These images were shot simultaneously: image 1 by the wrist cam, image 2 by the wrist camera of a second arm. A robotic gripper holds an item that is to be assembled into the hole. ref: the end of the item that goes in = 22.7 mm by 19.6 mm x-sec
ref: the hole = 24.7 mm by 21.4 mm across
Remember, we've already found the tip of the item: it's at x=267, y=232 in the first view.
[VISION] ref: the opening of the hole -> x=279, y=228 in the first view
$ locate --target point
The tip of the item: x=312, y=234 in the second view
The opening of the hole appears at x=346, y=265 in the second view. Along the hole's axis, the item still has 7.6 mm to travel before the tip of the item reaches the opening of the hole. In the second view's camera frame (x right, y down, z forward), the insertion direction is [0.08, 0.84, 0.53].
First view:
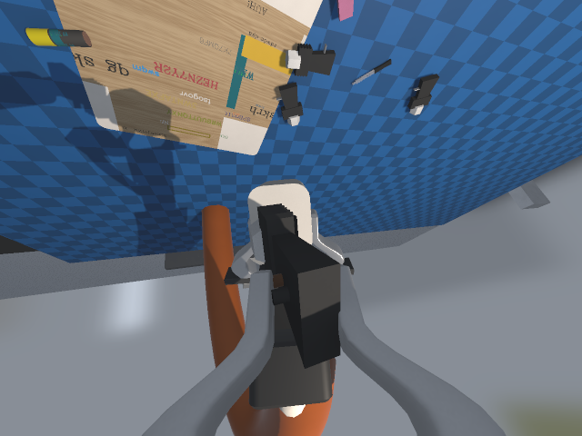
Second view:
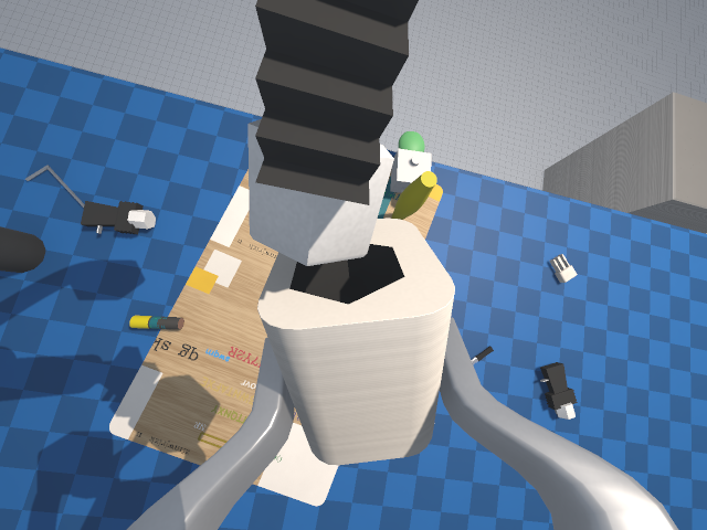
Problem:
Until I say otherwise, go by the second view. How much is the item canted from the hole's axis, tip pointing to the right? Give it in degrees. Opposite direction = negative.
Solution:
-17

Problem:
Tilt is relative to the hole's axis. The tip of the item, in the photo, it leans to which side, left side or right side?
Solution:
left

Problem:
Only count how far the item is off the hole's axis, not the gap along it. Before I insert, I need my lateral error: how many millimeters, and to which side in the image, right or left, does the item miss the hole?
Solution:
5.6 mm, left

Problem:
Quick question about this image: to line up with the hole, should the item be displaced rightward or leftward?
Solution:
It should be displaced rightward.

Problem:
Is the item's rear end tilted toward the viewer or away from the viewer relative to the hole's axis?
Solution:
toward

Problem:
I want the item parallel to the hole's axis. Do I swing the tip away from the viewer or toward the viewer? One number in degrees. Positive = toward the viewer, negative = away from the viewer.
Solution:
+5
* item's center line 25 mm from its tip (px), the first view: x=279, y=251
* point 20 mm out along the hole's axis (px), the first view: x=276, y=239
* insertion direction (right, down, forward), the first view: [-0.02, -0.26, 0.97]
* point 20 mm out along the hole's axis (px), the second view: x=333, y=161
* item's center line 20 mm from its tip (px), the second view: x=329, y=113
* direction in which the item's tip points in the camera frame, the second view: [-0.23, 0.81, 0.55]
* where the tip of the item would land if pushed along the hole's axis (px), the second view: x=319, y=268
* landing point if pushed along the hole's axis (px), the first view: x=269, y=228
